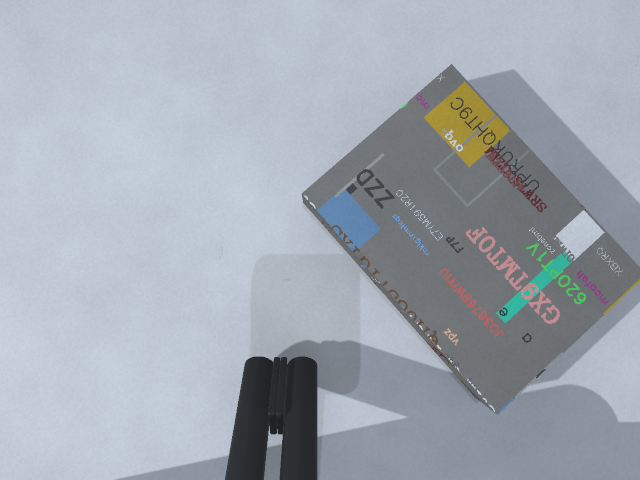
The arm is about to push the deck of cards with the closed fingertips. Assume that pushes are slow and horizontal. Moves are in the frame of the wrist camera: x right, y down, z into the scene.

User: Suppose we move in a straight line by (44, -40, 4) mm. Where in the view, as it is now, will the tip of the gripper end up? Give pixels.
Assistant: (423, 235)

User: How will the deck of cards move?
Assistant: It slides, and turns clockwise by about 5° (seen from above).
